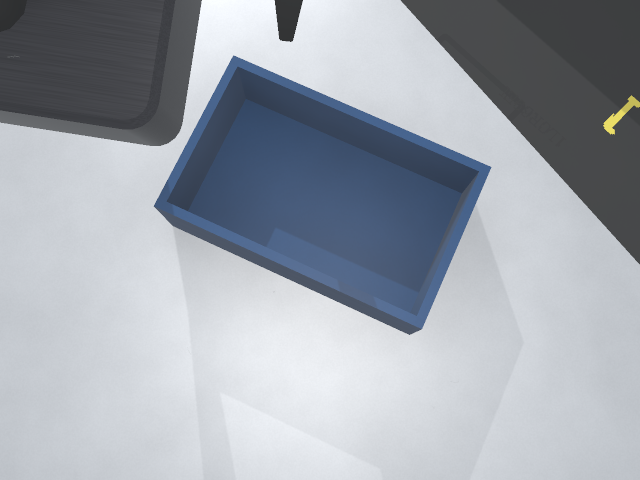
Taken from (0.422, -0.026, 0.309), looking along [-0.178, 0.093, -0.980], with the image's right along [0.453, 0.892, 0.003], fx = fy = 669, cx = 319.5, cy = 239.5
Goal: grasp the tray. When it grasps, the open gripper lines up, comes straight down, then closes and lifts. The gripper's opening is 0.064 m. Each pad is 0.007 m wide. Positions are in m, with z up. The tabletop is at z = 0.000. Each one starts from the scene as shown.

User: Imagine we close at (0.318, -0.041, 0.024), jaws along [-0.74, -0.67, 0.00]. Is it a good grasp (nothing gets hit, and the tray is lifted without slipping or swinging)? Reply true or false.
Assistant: true

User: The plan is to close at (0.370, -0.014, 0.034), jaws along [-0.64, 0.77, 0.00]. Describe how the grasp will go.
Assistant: It's held firmly, and lifts cleanly.

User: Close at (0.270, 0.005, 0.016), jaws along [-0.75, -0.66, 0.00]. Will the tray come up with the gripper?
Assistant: No

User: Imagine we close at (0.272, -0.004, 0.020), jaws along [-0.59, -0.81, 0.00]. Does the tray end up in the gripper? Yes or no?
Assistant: No

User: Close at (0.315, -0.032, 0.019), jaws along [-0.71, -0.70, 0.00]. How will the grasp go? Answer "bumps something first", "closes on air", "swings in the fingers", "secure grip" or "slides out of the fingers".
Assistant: secure grip
